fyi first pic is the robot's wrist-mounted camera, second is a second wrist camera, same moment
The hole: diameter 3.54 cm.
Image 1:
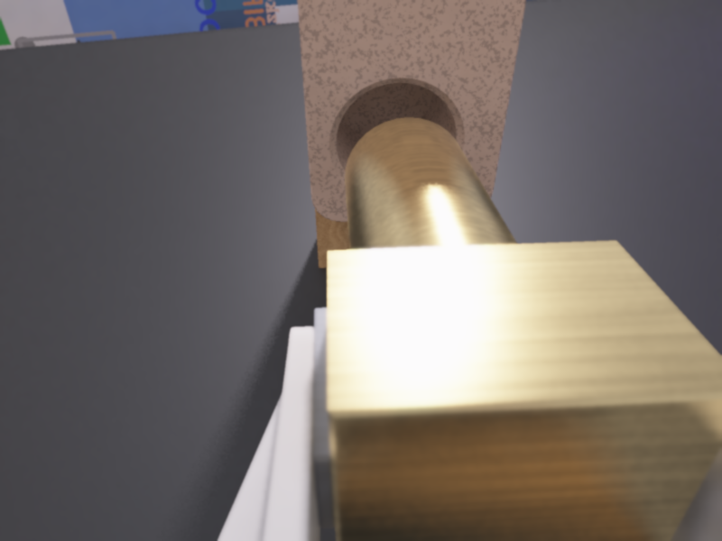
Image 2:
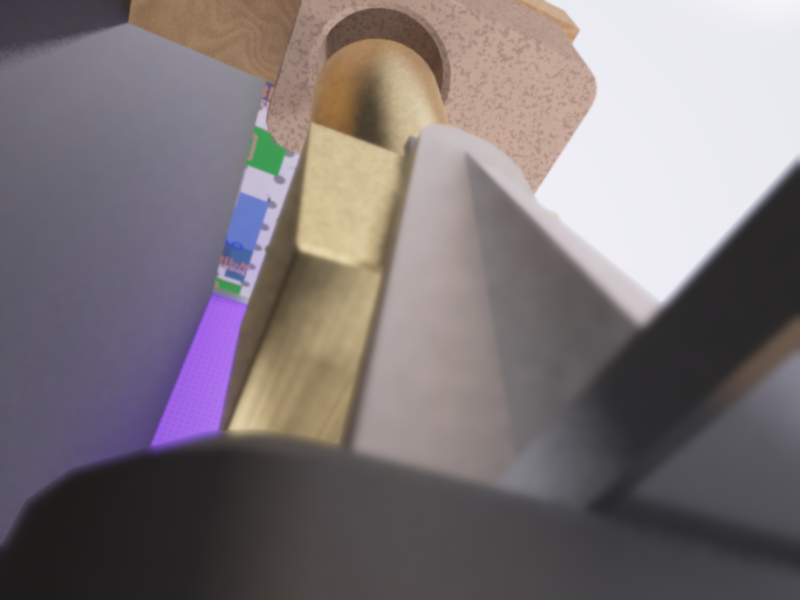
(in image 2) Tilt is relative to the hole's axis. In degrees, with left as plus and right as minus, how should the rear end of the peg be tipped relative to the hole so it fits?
+5°
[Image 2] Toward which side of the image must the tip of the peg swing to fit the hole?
Right
